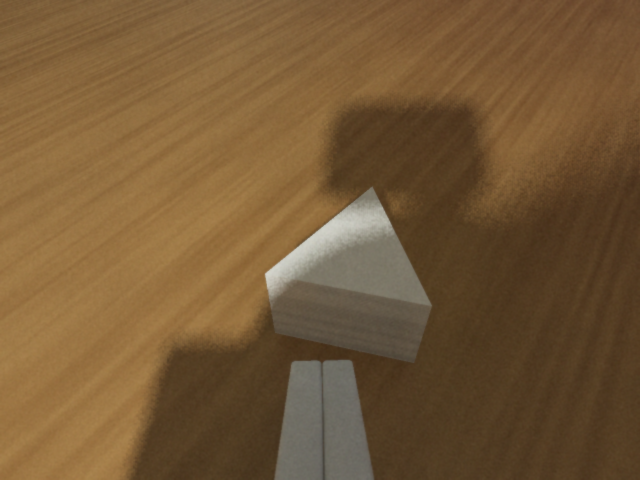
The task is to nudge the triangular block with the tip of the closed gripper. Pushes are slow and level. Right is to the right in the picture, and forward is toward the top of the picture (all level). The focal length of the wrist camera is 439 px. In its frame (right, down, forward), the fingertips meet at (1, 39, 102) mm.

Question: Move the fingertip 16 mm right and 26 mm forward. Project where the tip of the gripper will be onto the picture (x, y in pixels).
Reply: (380, 312)

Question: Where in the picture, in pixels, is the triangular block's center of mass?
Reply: (353, 282)

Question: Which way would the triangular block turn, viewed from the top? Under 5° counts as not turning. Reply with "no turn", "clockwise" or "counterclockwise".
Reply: counterclockwise
